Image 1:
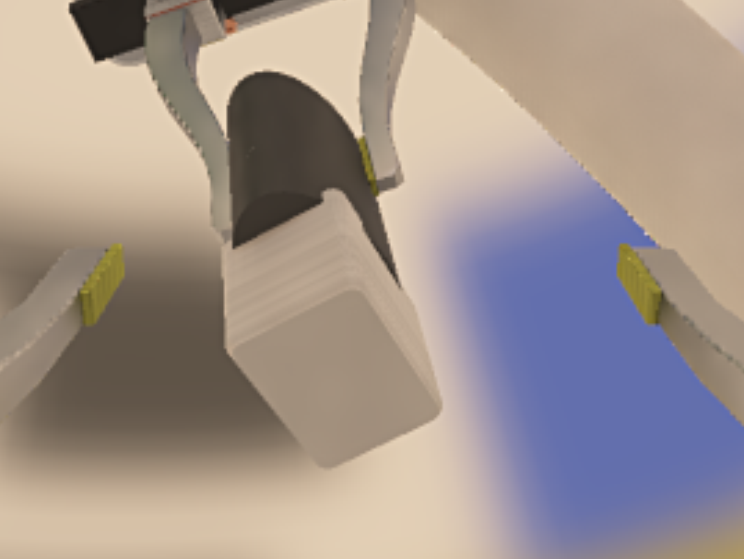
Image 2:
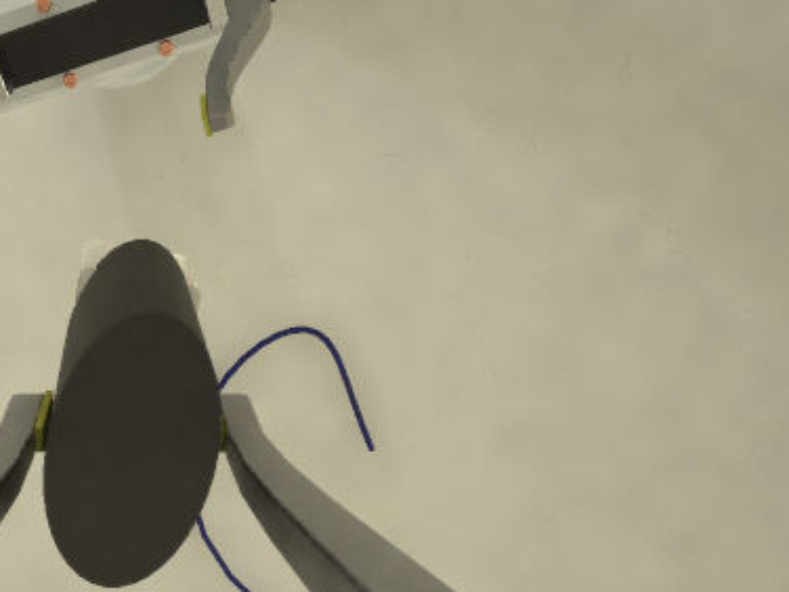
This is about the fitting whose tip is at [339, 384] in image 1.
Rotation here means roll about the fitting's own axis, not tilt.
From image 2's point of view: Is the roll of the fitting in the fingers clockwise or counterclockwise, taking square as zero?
clockwise
